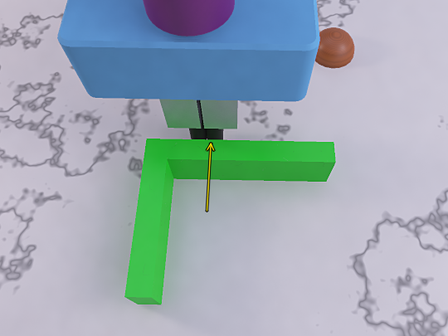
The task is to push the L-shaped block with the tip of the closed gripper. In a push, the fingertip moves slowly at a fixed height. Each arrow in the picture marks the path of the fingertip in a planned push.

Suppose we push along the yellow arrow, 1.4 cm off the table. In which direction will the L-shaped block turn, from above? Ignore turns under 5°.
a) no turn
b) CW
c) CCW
a
